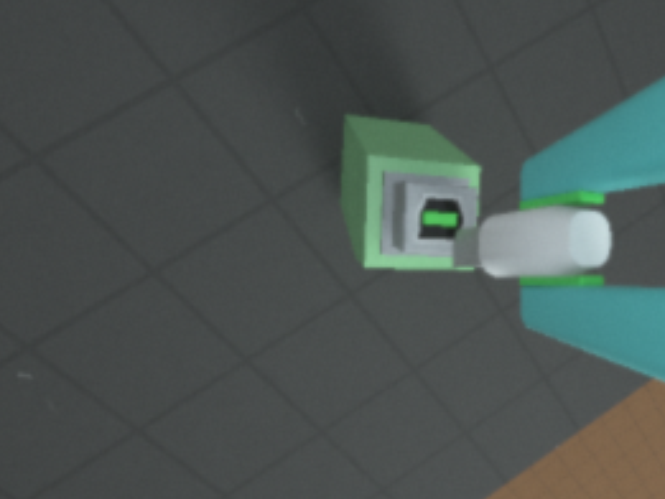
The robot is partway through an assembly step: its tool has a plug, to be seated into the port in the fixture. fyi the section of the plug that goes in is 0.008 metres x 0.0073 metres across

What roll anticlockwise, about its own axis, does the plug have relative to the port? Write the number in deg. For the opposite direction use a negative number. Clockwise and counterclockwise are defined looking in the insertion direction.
0
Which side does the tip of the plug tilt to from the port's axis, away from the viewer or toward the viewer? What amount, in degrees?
toward, 9°
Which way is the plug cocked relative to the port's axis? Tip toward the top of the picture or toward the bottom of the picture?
down
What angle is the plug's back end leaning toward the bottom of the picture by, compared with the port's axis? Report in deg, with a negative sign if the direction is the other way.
-10
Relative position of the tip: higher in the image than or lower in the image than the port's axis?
lower
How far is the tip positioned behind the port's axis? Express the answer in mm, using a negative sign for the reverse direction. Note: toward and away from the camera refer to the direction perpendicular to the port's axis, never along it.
6.2
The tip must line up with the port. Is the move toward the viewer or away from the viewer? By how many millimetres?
toward, 6.2 mm
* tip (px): (470, 248)
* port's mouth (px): (441, 219)
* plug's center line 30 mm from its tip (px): (563, 241)
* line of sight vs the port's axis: 14°
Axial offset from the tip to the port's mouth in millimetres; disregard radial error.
Unclear from nearly end-on: probably 0 to 10 mm. A side view would settle it.
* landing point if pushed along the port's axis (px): (465, 247)
